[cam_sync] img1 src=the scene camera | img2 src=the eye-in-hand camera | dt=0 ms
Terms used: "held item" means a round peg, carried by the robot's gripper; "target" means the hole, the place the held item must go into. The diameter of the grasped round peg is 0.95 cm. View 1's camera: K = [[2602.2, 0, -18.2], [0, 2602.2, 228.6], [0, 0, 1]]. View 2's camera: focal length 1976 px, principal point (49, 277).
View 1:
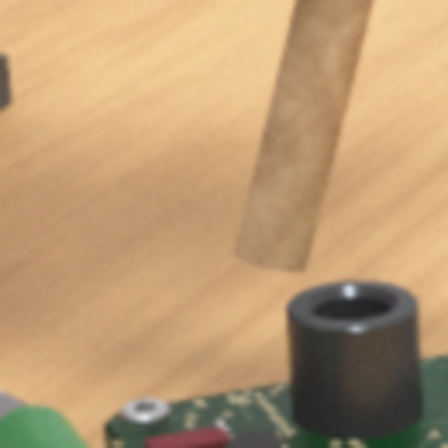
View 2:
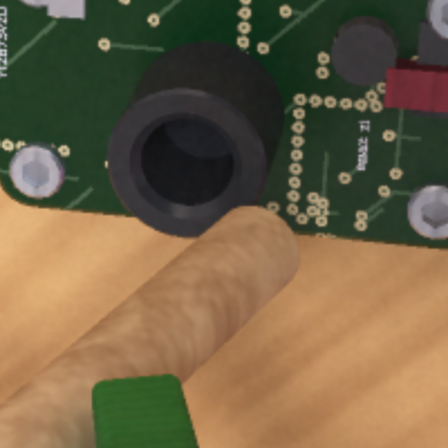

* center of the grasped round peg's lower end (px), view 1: (270, 260)
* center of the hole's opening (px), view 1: (351, 303)
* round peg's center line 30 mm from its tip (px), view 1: (326, 33)
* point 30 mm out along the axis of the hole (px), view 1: (340, 76)
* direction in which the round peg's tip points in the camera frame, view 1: [-0.21, 0.95, 0.24]
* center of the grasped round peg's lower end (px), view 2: (257, 248)
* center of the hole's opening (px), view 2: (185, 166)
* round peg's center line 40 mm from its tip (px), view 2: (55, 429)
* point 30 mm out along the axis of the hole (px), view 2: (130, 293)
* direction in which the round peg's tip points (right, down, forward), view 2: [0.52, -0.40, 0.75]
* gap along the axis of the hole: 5 mm
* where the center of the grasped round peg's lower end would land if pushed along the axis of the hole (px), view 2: (264, 228)
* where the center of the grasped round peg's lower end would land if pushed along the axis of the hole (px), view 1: (272, 297)

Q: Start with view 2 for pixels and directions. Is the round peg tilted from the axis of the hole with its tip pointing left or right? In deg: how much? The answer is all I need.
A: right, 17 degrees

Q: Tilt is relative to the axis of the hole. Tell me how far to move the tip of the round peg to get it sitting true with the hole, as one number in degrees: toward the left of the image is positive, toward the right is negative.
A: 17°

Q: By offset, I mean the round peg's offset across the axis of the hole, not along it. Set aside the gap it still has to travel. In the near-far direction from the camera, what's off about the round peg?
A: It's too far from the camera.

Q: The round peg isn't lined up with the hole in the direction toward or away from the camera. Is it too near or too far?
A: Too far

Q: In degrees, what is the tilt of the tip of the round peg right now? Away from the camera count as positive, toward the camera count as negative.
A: -7°

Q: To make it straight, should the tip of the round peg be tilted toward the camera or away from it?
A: The tip should be tilted 7° away from the camera.
